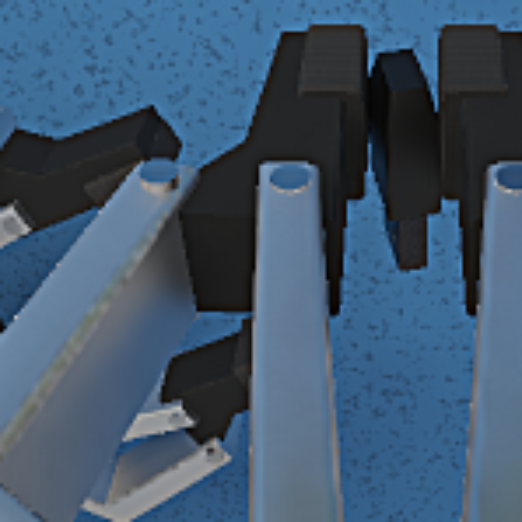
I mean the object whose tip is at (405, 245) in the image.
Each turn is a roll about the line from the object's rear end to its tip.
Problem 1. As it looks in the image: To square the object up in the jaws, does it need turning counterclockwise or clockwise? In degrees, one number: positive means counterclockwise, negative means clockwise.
-13
